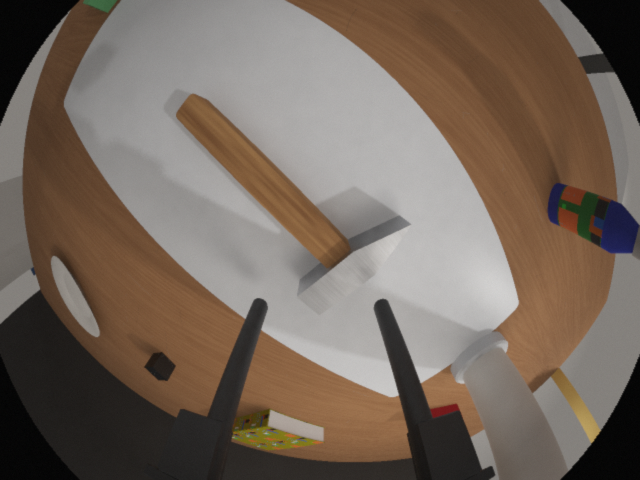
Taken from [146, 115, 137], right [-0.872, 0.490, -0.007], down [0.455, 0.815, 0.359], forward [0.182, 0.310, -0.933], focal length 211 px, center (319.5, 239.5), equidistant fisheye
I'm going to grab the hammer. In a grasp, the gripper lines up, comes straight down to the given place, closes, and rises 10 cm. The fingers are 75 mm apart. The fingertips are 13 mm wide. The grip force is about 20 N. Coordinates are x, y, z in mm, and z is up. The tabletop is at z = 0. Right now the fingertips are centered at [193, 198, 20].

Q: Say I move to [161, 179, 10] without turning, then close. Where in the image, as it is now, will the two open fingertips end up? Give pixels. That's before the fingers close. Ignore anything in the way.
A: [292, 258] and [400, 258]

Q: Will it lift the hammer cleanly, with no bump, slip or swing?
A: Yes
